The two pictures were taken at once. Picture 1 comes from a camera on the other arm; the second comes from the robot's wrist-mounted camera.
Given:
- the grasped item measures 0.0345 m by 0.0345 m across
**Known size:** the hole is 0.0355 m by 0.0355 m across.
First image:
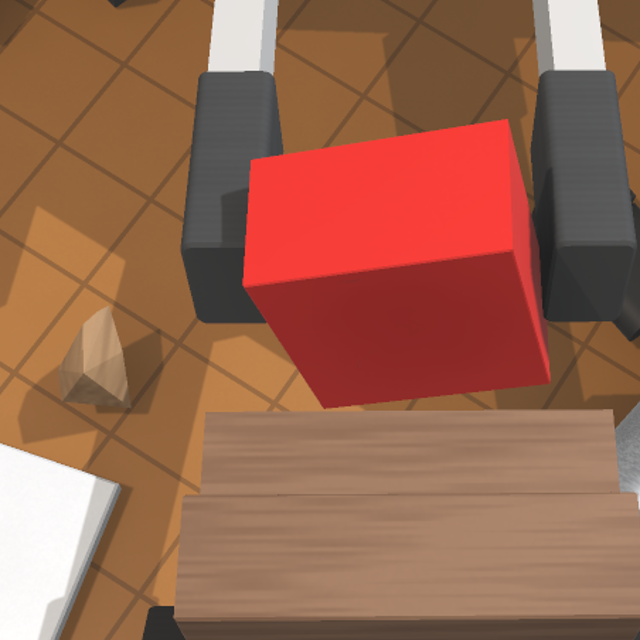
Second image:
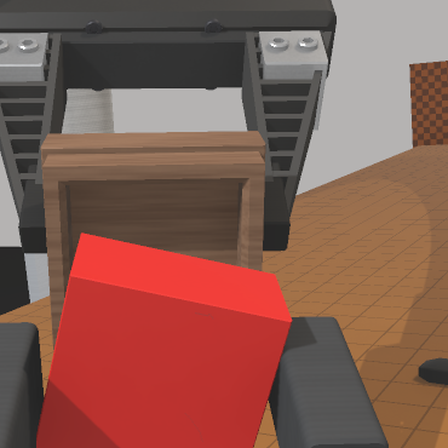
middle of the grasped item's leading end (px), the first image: (407, 339)
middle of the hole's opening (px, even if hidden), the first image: (408, 493)
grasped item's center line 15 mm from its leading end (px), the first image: (407, 246)
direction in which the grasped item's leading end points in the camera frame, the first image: [0.00, 0.92, -0.40]
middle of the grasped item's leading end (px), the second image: (157, 341)
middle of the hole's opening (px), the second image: (155, 268)
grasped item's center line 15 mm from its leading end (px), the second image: (157, 381)
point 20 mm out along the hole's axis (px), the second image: (156, 308)
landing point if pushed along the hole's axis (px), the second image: (156, 288)
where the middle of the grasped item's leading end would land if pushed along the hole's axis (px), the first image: (408, 507)
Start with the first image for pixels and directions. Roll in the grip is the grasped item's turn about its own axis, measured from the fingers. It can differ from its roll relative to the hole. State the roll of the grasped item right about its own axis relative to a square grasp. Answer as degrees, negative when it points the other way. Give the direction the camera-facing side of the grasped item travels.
-14
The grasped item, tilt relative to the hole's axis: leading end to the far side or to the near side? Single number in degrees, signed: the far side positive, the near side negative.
0
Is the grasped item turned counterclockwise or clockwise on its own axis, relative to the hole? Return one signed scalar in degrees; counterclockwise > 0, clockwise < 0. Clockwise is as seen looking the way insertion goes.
-14
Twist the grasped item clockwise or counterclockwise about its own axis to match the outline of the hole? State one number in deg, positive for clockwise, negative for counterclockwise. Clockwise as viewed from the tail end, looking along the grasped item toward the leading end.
-14
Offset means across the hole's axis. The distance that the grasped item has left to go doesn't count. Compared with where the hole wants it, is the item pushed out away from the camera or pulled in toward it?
Pushed out
